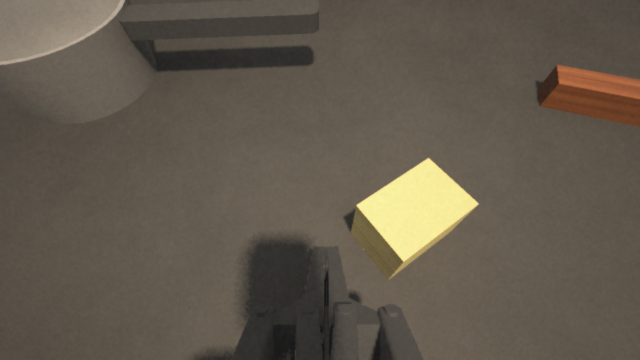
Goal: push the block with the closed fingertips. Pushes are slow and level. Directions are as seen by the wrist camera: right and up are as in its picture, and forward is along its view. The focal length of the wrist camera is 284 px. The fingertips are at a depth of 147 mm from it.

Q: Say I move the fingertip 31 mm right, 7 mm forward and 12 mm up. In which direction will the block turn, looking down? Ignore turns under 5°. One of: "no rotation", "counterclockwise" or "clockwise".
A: no rotation

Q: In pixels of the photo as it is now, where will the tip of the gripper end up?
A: (382, 238)

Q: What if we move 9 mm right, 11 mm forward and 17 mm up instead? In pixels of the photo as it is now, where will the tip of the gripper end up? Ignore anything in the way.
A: (342, 227)

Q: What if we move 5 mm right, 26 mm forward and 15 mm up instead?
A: (333, 227)
